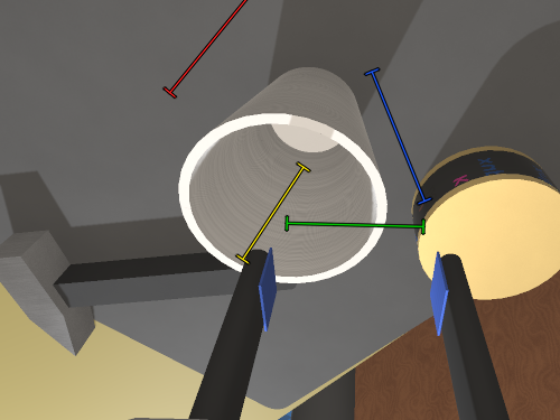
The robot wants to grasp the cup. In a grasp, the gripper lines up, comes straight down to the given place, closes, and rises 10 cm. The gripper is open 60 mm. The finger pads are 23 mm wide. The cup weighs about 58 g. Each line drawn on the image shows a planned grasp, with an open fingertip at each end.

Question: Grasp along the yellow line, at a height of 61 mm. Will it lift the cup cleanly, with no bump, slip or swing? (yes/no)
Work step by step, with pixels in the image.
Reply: Open fingertips: [242, 259] and [303, 167]
Way in: clear.
The fingers overlap it by 26 mm from their tips.
Width at the pads: 7 mm
Once gripped, the pads press on it about 10° from head-on.
Weight: about 58 g
Center of mass: [301, 148], 33 mm horizontally from the middle of where it's gripped
The pads can hold that.
Answer: yes
